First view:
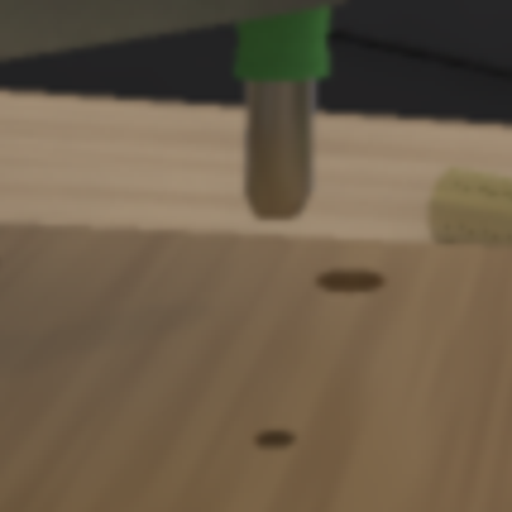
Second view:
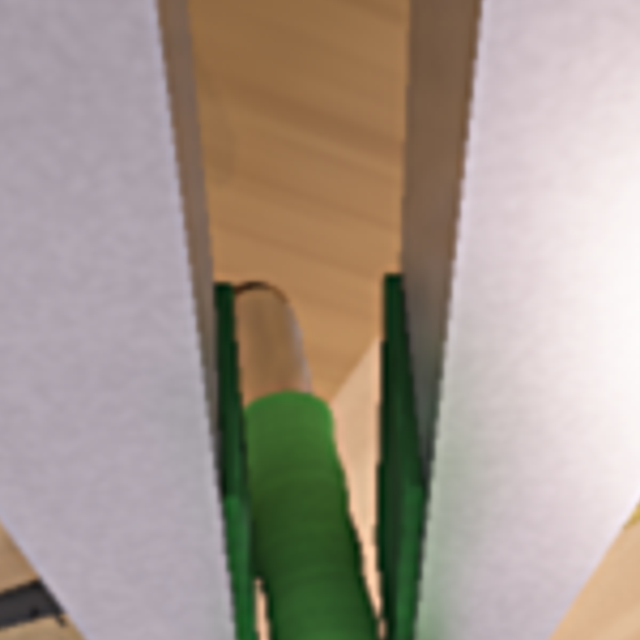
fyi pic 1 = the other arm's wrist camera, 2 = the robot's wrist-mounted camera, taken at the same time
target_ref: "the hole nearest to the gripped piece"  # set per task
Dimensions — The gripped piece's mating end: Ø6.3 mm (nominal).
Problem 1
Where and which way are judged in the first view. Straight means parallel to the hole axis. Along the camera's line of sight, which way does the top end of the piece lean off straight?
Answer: Away from the camera
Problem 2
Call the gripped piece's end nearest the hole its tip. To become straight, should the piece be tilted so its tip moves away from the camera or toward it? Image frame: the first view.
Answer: It should be tilted so its tip moves away from the camera.
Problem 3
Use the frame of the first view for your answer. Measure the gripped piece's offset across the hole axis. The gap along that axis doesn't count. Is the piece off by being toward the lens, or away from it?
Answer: Toward the lens, 1.9 mm.
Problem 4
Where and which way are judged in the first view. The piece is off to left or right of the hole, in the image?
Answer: Left
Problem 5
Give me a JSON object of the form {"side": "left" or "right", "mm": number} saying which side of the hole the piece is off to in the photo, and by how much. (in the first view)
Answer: {"side": "left", "mm": 7.2}
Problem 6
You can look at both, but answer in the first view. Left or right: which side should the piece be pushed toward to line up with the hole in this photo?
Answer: right
